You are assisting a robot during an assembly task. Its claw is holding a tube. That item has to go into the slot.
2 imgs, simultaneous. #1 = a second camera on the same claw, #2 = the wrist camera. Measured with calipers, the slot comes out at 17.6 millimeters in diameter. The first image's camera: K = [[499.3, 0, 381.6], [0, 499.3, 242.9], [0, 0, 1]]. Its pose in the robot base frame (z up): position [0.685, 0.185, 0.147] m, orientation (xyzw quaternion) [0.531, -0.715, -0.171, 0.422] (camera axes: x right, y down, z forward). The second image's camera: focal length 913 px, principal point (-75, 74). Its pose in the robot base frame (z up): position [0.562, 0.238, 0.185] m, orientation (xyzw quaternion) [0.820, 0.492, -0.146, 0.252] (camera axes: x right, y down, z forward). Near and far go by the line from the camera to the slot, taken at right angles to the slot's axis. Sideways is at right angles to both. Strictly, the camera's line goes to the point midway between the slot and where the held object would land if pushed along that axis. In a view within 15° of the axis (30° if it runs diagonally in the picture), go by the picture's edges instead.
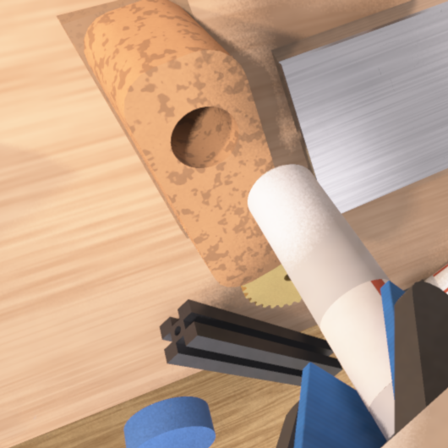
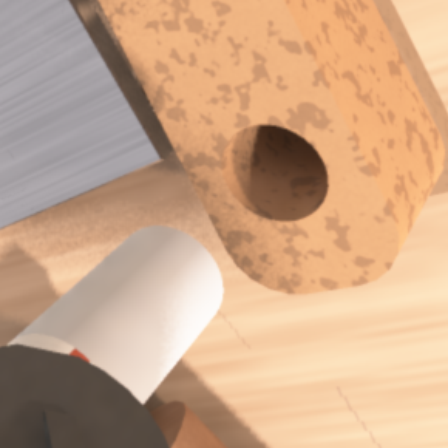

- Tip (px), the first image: (280, 190)
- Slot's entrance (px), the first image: (206, 138)
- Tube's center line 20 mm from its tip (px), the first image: (321, 253)
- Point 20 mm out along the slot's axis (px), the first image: (240, 181)
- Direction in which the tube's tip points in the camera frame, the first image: [-0.52, -0.69, 0.50]
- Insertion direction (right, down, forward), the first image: [-0.58, -0.61, 0.53]
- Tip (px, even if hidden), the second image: (171, 274)
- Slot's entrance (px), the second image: (273, 173)
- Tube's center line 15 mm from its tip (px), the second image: (127, 320)
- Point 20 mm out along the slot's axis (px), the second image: (226, 228)
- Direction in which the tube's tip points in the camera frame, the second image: [0.60, -0.25, 0.76]
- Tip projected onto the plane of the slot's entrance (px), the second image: (246, 187)
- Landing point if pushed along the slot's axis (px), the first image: (224, 125)

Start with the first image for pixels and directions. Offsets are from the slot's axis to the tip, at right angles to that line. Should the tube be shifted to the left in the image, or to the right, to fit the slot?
It should be shifted to the left.

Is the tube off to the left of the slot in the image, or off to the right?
It's off to the right.

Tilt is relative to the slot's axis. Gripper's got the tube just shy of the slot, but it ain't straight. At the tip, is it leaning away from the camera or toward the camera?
Toward

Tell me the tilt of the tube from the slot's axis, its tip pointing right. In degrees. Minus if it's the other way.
5

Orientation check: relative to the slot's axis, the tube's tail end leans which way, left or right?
Left
